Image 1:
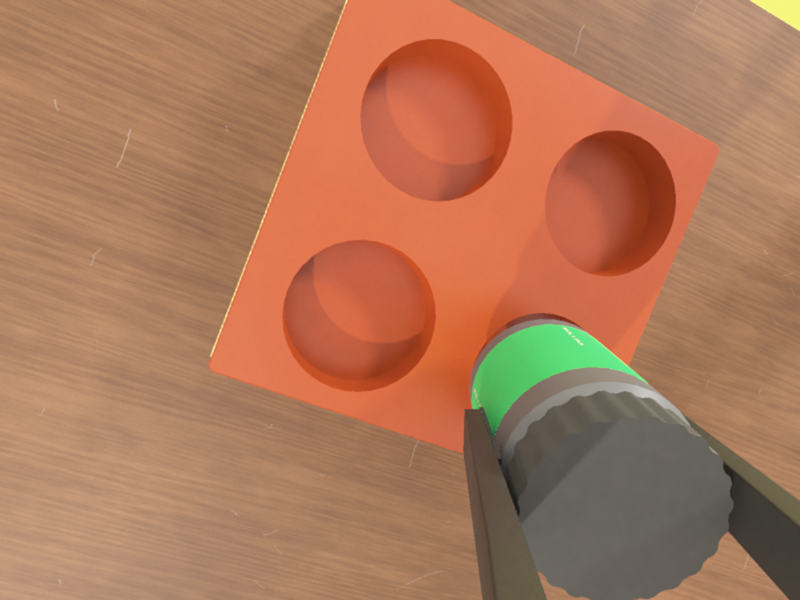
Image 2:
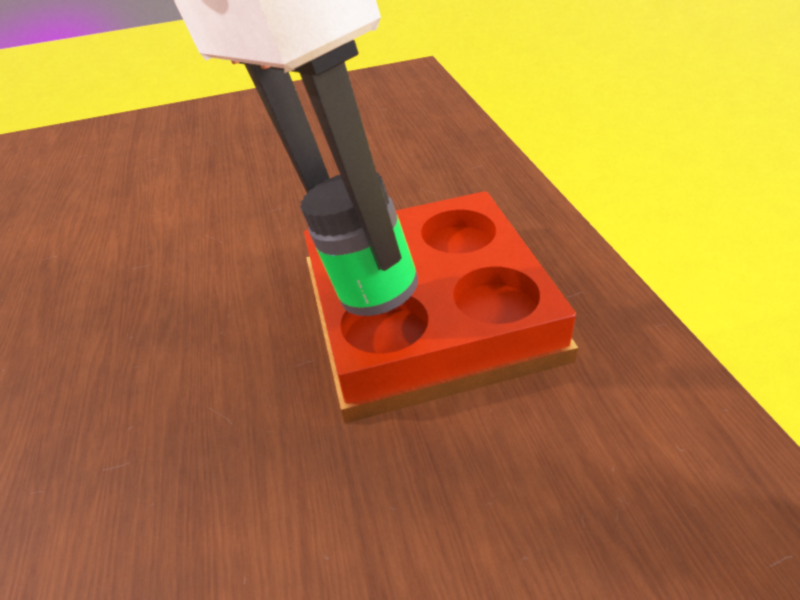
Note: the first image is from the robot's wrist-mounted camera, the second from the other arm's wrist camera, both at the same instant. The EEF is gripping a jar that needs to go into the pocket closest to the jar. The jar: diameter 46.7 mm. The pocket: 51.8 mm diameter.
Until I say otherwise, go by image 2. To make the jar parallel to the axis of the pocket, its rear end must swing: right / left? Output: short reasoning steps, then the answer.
Leading end at (380, 291)
50 mm back along its center line: (351, 218)
If it were straight, that would be at (369, 219)
The difference has a component of 18.4 px left
At about 1.92 px/mm, that's 18.4 / 1.92 = 9.6 mm
Its rear end leans asin(9.6 / 50) = 11° that way, so its leading end points right
Answer: Right
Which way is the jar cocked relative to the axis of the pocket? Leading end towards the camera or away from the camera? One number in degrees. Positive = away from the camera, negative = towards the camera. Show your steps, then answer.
If it were straight, the jar would be seen about 49° from end-on
It's seen about 55° from end-on
Its rear end leans 55 - 49 = 6° away from the camera, so its leading end points towards the camera
Answer: -6
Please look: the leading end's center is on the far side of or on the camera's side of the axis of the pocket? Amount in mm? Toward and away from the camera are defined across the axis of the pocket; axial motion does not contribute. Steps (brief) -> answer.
Image 2: leading end at (380, 291), pocket at (384, 320)
Image 1: leading end at (538, 385), pocket at (537, 383)
Let g be the gap along the axis, d the offset away from image 2's camera, and s the offset to the right in image 2
s ≈ 0.1 mm
In image 2 it looks 17.3 mm out along the axis: 0.72 g + 0.69 d = 17.3
In image 1 it looks 0.6 mm out along the axis: 0.5 g - 0.86 d - 0.04 s = 0.6
Solving: g = 15.9 mm, d = 8.5 mm
Answer: 8.5 mm to the far side
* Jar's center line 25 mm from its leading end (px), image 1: (562, 420)
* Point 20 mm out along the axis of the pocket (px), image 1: (564, 400)
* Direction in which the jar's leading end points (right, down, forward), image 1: [0.00, -0.24, 0.97]
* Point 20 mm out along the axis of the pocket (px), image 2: (380, 295)
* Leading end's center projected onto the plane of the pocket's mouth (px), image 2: (383, 310)
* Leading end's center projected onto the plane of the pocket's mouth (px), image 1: (519, 372)
